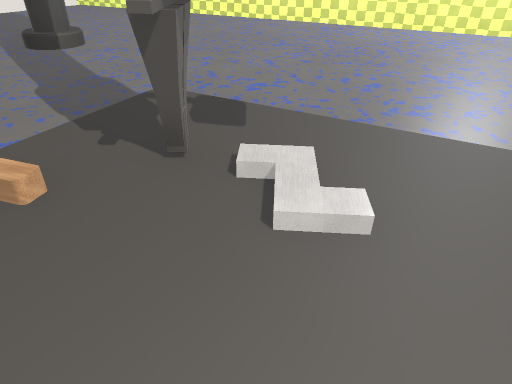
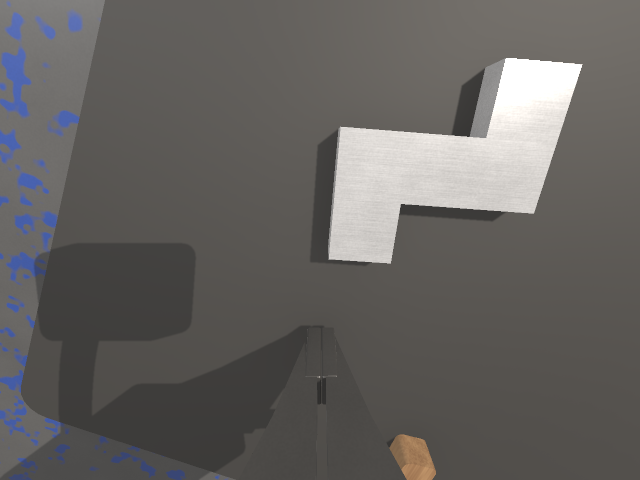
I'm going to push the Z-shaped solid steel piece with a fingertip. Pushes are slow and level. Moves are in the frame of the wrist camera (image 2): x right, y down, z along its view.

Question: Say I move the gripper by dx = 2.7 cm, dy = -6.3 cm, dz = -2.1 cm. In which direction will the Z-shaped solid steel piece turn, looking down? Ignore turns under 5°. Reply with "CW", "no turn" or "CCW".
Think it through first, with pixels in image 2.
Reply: The push goes from [321, 339] to [389, 200].
In image 2, it goes mostly up.
The center of mass is at [435, 170].
The push's line passes left of the center of mass.
Pushing up, left of the center of mass, turns it clockwise.
Answer: CW

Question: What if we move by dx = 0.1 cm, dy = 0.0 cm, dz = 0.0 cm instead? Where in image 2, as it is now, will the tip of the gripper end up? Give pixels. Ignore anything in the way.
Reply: [324, 339]

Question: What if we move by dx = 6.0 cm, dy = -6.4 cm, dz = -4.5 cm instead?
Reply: [513, 187]

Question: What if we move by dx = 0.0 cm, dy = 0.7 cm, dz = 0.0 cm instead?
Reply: [321, 353]
